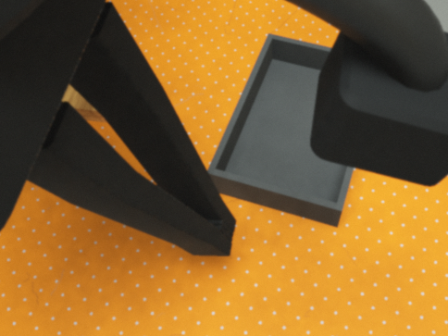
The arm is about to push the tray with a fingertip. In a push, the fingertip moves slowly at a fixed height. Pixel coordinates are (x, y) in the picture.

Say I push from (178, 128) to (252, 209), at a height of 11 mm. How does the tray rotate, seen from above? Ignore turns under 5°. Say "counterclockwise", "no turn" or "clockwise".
counterclockwise
